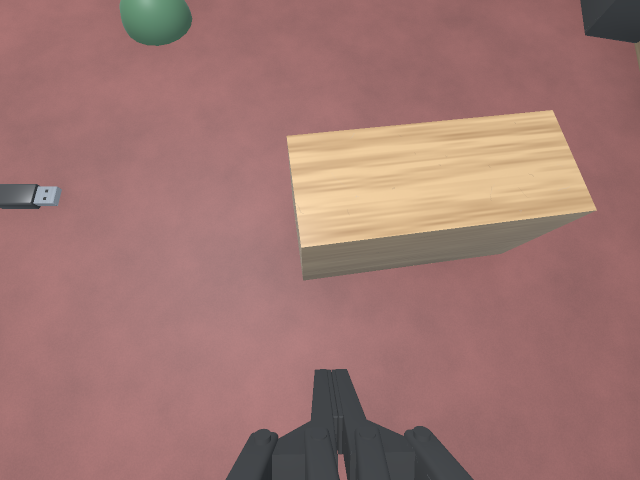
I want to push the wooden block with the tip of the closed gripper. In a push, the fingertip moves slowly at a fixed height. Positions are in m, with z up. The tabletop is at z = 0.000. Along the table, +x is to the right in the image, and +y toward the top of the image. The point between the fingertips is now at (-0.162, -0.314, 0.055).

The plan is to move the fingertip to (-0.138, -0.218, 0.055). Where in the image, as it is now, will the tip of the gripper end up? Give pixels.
(375, 177)

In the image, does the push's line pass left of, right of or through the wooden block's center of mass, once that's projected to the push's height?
Left of it

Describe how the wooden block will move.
It slides, and turns clockwise by about 30° (seen from above).
